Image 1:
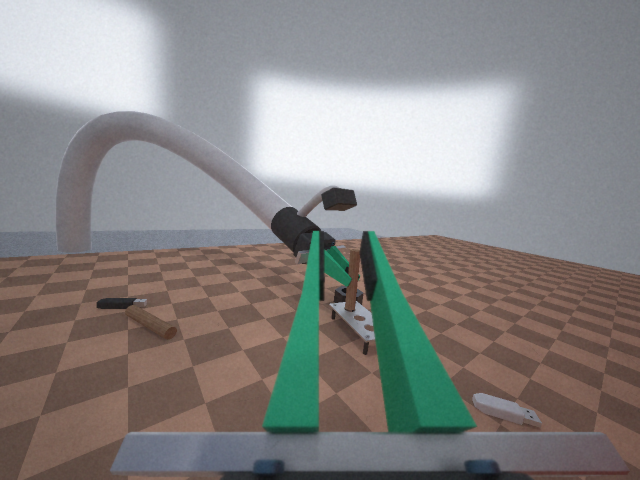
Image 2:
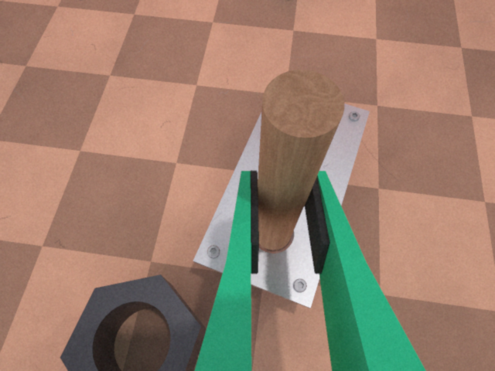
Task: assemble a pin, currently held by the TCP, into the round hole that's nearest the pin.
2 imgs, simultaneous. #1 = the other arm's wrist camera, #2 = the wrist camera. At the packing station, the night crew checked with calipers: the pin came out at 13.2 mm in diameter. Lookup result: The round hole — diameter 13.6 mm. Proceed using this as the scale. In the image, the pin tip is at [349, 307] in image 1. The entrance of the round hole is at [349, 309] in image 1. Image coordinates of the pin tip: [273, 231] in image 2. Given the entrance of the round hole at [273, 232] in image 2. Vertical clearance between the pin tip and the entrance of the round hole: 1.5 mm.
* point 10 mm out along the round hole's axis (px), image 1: [350, 301]
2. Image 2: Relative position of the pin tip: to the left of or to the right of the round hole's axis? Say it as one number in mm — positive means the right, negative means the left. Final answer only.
-0.1
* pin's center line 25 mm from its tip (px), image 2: [278, 208]
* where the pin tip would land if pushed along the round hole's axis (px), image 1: [349, 308]
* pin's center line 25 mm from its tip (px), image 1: [351, 289]
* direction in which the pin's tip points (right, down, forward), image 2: [0.00, 0.39, 0.92]
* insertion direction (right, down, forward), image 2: [0.00, 0.43, 0.90]
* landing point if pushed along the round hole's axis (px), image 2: [272, 232]
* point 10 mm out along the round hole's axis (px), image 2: [275, 223]
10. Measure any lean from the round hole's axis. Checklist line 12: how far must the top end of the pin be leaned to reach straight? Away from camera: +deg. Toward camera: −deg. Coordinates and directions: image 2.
2°
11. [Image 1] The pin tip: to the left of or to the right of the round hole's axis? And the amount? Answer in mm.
0.0 mm
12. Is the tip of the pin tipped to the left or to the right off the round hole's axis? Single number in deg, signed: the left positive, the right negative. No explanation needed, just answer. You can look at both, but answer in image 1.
-2
